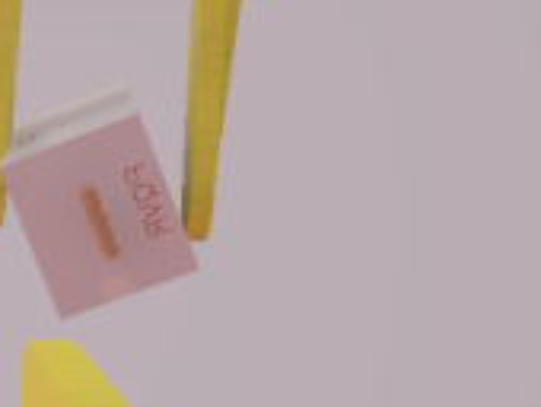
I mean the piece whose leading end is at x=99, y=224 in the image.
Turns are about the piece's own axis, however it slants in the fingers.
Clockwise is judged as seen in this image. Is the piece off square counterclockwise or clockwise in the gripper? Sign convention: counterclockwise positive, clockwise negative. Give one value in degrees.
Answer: 25
